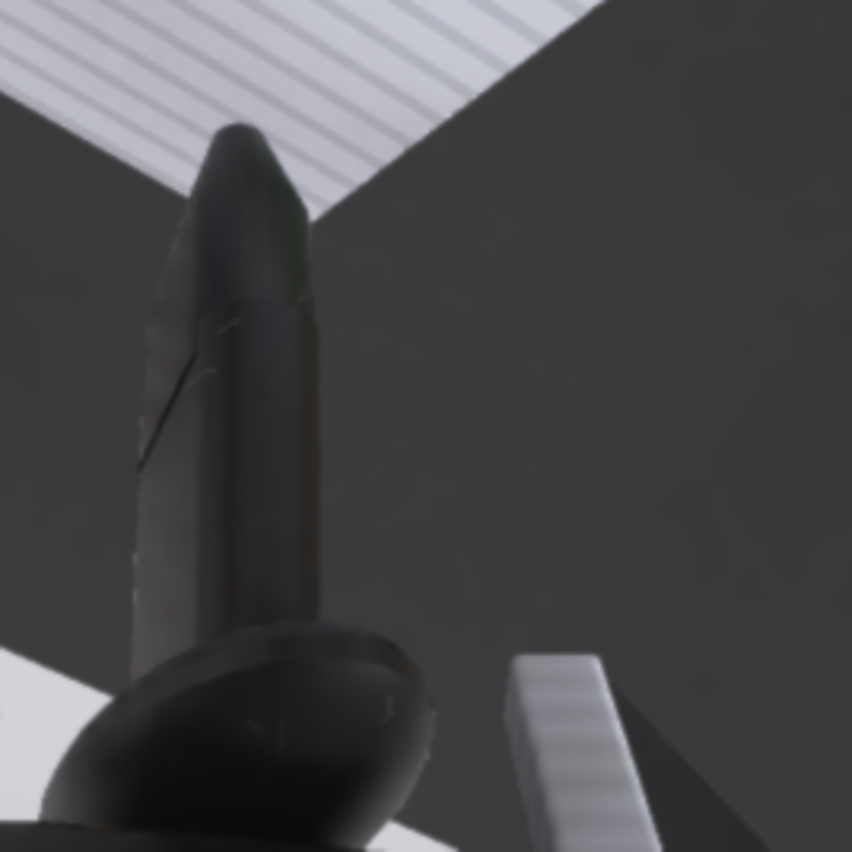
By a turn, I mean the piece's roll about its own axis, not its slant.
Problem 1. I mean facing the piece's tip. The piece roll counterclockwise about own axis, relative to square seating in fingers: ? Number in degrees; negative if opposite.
17

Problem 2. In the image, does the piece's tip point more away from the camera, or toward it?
Away
